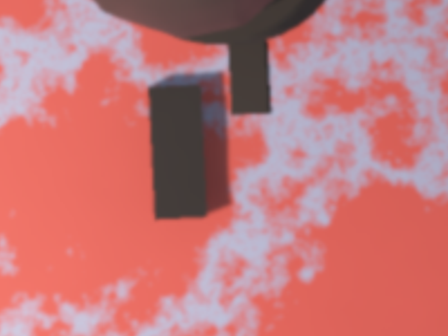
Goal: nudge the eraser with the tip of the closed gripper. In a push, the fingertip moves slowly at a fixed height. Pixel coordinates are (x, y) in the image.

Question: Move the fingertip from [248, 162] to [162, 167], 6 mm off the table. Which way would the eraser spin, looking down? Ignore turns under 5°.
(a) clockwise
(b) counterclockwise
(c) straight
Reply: a
